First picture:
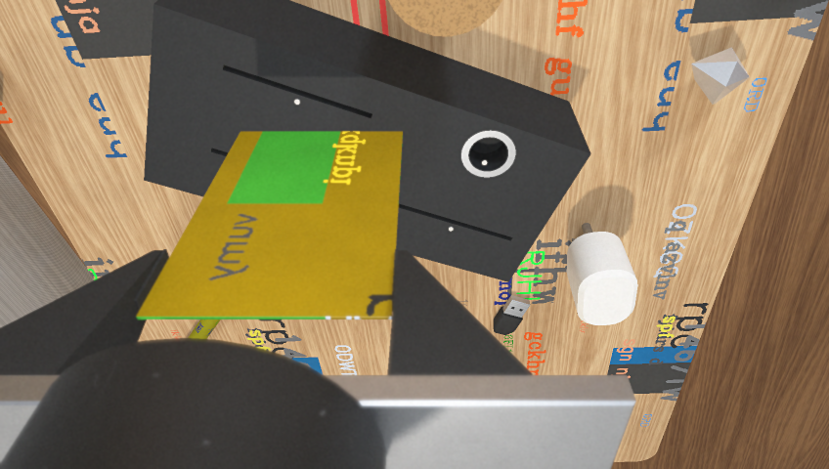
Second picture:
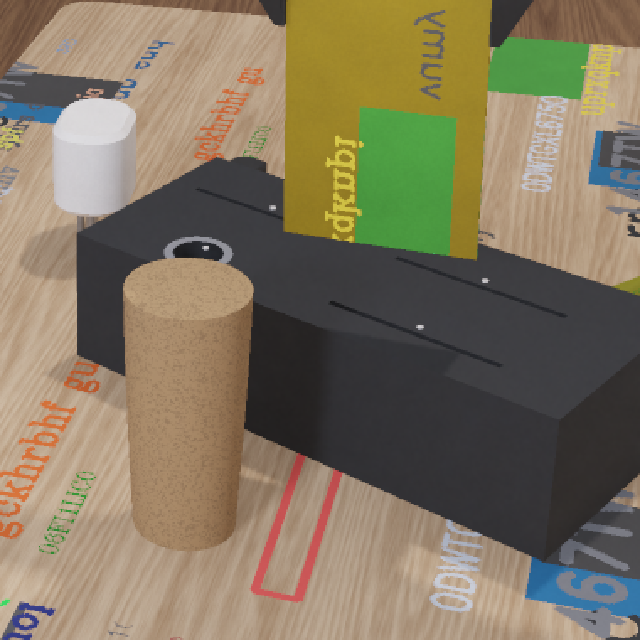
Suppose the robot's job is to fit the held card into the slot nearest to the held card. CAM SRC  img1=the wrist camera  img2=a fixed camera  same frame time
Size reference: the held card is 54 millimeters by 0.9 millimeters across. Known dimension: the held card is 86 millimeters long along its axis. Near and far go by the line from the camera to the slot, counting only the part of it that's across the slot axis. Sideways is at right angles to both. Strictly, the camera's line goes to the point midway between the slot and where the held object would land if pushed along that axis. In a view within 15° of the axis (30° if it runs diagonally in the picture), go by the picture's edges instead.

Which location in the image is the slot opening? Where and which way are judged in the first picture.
x=299, y=92
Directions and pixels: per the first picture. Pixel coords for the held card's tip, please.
x=321, y=132
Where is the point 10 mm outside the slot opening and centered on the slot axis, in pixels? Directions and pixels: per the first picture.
x=294, y=104
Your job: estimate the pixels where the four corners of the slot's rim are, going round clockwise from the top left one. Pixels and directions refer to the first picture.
x=224, y=65, x=371, y=113, x=370, y=118, x=223, y=70
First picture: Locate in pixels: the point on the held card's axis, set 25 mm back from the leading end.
x=309, y=170
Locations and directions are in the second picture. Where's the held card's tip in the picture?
x=378, y=245
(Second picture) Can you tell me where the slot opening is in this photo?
x=412, y=333
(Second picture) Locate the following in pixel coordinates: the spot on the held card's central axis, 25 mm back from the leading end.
x=381, y=167
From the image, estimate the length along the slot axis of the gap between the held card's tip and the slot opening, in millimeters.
25
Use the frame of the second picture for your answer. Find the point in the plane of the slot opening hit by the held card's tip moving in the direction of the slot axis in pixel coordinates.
x=373, y=321
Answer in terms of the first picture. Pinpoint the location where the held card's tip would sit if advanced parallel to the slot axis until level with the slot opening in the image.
x=332, y=98
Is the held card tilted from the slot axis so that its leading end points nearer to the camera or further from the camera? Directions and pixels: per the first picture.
further
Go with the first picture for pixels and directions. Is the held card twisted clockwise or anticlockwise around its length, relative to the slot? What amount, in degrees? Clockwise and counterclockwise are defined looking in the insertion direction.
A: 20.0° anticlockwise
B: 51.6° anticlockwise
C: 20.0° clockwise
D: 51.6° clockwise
A
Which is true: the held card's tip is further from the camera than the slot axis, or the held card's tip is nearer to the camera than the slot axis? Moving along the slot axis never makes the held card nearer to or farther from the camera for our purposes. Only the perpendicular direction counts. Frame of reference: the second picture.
further
